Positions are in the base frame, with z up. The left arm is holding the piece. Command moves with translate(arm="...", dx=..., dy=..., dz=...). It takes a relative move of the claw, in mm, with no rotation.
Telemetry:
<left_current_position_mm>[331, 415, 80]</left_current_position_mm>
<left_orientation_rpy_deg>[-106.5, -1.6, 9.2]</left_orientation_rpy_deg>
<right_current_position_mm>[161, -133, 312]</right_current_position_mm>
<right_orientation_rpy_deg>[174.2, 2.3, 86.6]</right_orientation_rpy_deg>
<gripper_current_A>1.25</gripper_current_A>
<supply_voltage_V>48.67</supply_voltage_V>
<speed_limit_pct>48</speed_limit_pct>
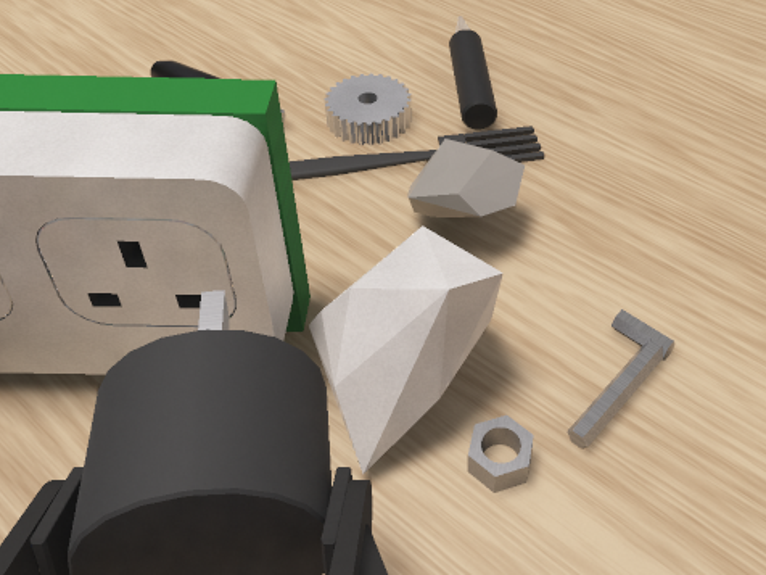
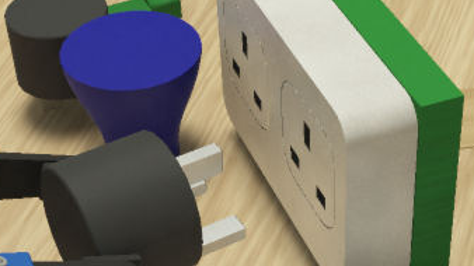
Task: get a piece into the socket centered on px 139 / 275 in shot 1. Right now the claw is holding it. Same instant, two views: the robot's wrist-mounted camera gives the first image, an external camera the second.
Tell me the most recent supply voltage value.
48.67 V

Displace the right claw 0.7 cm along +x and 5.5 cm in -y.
translate(arm="right", dx=7, dy=-55, dz=0)
